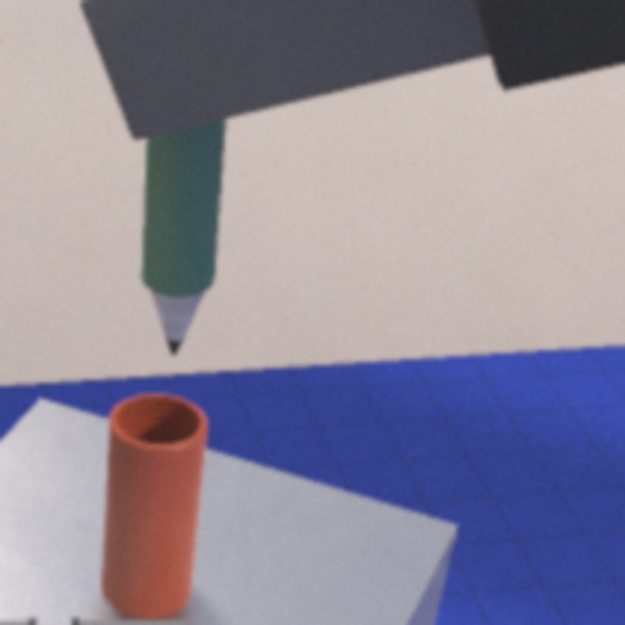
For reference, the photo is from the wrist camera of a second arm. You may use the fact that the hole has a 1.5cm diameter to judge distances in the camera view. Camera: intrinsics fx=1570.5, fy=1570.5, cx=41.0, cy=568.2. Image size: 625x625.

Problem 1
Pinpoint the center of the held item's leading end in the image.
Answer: (174, 353)
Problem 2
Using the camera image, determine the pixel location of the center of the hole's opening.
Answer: (158, 420)
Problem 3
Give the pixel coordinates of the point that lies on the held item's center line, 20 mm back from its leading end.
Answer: (179, 253)
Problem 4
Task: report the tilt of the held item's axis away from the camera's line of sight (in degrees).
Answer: 55
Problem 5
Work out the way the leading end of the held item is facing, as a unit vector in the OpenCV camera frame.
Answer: [0.01, 0.73, 0.68]
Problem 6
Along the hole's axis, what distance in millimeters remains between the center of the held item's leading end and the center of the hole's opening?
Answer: 11 mm
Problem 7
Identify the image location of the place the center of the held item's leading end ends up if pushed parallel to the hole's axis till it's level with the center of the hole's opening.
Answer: (169, 404)
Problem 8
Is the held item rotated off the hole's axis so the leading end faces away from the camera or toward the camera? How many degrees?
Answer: 3° away
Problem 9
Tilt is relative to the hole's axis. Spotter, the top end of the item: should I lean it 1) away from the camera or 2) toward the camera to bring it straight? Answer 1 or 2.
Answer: 1
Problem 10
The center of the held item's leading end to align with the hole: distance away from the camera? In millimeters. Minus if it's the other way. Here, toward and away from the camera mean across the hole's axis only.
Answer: -5
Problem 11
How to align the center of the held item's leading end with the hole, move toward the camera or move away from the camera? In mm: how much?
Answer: 5 mm toward
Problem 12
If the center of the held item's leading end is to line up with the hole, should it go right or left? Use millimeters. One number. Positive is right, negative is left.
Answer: -2
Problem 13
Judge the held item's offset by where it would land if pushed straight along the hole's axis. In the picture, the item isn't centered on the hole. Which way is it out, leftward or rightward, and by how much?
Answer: Rightward, 2 mm
